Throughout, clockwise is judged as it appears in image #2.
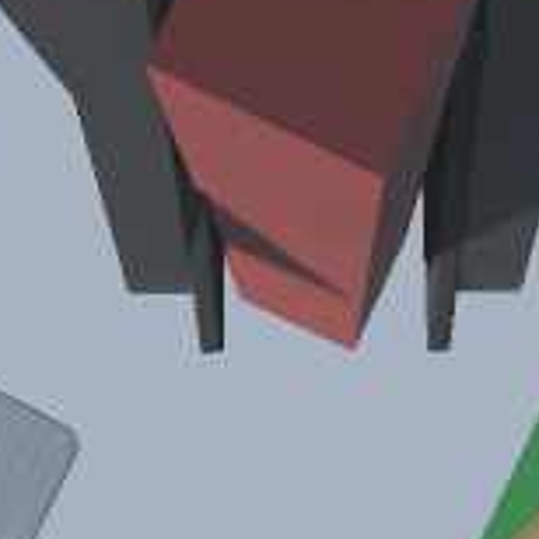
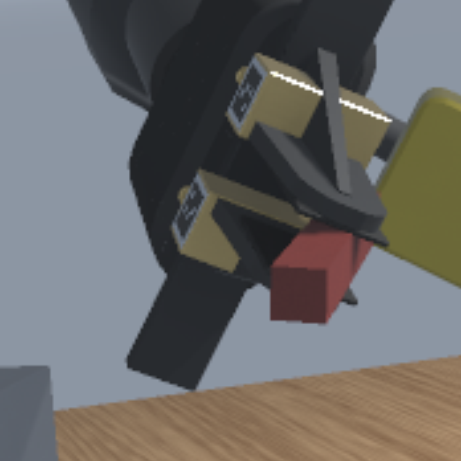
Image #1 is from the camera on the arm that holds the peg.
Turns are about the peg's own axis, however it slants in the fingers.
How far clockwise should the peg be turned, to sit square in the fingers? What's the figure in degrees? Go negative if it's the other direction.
25.4

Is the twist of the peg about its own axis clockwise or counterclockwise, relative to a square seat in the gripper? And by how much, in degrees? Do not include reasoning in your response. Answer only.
25.4 degrees counterclockwise
